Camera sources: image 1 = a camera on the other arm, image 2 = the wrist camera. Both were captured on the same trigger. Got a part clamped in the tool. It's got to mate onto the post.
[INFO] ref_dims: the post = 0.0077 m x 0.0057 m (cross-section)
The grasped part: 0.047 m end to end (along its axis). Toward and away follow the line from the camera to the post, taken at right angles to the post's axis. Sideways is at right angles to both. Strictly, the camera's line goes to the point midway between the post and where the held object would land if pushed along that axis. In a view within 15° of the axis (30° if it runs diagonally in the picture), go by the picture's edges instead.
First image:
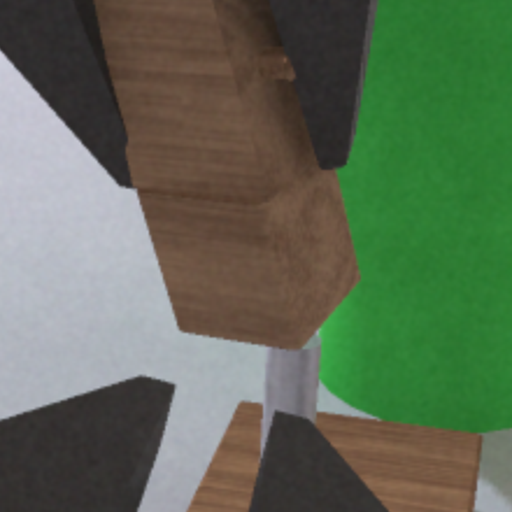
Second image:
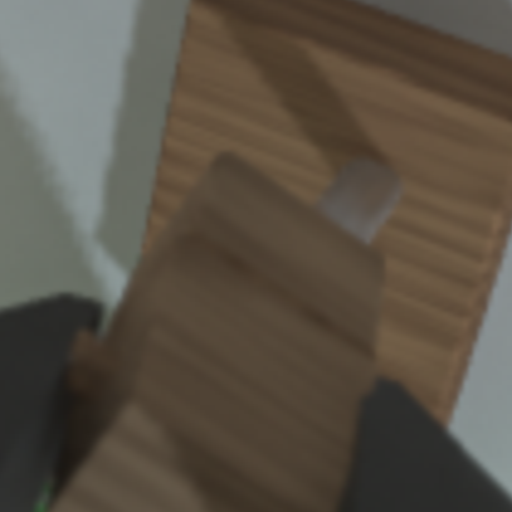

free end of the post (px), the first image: [294, 339]
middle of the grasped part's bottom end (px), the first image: [270, 304]
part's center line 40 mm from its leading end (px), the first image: [194, 19]
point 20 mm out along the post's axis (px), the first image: [303, 205]
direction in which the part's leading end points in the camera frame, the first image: [0.18, 0.85, 0.50]
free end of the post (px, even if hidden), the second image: [263, 325]
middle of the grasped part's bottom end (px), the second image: [257, 269]
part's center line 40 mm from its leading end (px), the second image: [197, 477]
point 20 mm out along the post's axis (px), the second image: [184, 430]
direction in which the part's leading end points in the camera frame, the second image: [0.02, -0.30, 0.95]
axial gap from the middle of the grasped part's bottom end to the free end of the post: 11.3 mm
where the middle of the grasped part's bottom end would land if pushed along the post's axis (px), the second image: [300, 215]
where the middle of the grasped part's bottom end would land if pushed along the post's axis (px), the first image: [265, 383]
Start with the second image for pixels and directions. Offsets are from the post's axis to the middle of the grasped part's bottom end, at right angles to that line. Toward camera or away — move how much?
13.7 mm away from the camera.
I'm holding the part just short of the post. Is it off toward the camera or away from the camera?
It's off toward the camera.
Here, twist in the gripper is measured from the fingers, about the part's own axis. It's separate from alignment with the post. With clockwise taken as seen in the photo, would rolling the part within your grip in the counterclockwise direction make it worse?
No
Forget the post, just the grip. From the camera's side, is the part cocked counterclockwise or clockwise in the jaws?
clockwise
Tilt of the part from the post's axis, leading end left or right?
left
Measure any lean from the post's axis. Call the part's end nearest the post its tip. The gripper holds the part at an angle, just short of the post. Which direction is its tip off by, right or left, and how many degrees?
Left, 9 degrees
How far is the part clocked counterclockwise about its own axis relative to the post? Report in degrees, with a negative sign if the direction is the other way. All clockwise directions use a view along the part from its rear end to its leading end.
-21
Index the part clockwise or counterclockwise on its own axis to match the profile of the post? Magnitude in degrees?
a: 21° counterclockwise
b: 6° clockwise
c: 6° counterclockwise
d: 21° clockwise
a
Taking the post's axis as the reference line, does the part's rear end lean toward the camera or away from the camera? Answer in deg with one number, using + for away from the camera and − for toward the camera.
-15
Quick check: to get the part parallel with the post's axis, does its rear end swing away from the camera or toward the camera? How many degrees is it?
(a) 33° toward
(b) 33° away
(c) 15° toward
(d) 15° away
d
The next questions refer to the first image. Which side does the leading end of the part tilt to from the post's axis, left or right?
right
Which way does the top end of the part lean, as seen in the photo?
Left
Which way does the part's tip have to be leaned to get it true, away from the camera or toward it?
Toward
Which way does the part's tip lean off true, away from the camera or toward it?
Away
